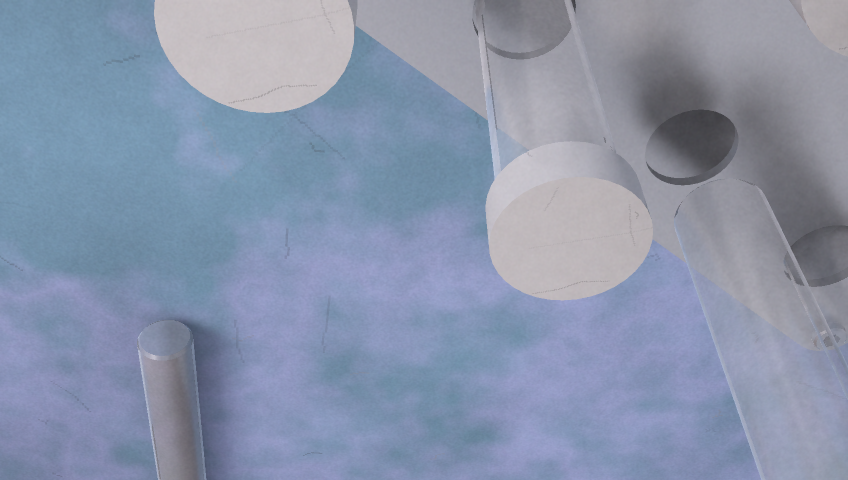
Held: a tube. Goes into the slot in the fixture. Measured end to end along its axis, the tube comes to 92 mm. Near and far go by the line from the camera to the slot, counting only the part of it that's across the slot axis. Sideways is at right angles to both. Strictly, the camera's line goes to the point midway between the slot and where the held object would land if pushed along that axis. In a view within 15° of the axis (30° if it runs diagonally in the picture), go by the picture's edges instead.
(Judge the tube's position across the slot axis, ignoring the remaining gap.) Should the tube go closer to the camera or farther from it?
Closer
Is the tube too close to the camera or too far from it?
Too far
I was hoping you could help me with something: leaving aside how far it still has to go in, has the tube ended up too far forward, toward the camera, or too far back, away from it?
back
